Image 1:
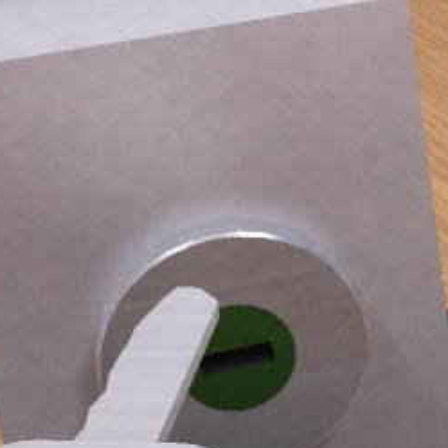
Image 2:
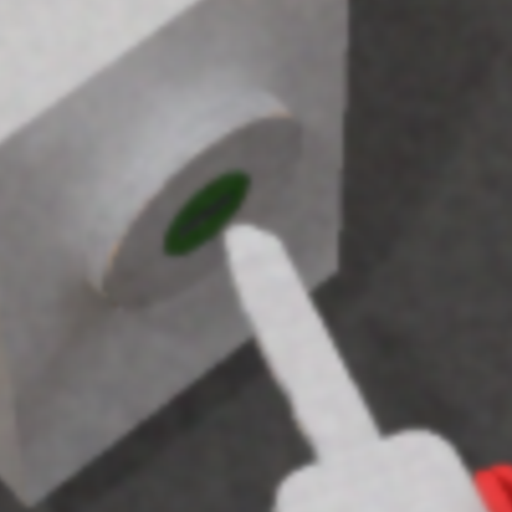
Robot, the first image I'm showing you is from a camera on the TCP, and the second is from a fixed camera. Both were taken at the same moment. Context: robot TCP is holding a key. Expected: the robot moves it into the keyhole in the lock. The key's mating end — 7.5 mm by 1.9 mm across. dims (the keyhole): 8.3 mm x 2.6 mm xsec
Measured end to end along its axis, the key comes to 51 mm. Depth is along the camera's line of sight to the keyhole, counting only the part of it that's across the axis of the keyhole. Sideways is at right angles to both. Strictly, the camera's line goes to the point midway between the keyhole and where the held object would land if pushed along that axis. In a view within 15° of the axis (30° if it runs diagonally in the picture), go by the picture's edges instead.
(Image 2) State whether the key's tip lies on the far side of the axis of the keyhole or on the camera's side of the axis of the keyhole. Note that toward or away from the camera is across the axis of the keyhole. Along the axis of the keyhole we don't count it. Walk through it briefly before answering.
Image 2: tip at [234, 231], keyhole at [206, 213]
Image 1: tip at [188, 295], keyhole at [237, 358]
Let g be the gap along the axis, d the offset away from image 2's camera, and s the offset to the right in image 2
s ≈ 0.9 mm
In image 2 it looks 3.6 mm out along the axis: 0.92 g + 0.38 d = 3.6
In image 1 it looks -7.6 mm out along the axis: 0.46 g + 0.85 d - 0.27 s = -7.6
Solving: g = 9.6 mm, d = -13.9 mm
Final answer: Camera's side
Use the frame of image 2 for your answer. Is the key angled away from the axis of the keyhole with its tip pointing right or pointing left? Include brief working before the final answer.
Tip at [234, 231]
30 mm back along its center line: [349, 456]
If it were straight, that would be at [417, 416]
The difference has a component of 76.4 px left
At about 9.35 px/mm, that's 76.4 / 9.35 = 8.2 mm
Its tail end leans asin(8.2 / 30) = 16° that way, so its tip points right
Final answer: Right
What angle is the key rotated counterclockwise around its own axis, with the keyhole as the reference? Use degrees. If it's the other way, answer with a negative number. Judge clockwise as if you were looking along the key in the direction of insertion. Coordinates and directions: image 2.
-7
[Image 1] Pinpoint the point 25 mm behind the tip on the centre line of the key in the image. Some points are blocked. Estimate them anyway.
[126, 423]
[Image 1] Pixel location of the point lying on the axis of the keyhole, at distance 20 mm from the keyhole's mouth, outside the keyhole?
[257, 446]
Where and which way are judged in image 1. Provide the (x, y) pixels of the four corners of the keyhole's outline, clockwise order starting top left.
[198, 356], [271, 340], [274, 360], [202, 376]
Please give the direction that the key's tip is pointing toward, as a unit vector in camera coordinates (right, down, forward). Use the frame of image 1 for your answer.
[0.01, -0.36, 0.93]
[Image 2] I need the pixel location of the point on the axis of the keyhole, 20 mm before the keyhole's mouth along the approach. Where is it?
[320, 329]
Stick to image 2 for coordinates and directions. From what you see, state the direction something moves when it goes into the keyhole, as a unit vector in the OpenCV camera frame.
[-0.63, -0.62, 0.46]
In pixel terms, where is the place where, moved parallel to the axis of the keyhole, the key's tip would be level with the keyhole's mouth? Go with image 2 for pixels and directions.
[178, 174]
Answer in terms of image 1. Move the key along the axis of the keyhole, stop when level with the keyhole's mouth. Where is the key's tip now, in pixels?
[181, 259]
